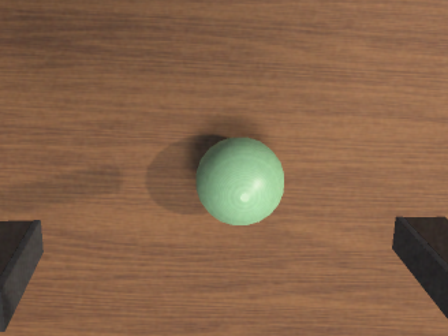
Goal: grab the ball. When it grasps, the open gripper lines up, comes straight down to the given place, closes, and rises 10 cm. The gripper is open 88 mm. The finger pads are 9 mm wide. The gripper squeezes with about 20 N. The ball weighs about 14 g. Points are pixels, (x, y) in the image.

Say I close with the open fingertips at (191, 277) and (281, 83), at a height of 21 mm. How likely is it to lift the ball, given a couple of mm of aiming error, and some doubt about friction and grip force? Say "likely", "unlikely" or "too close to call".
too close to call
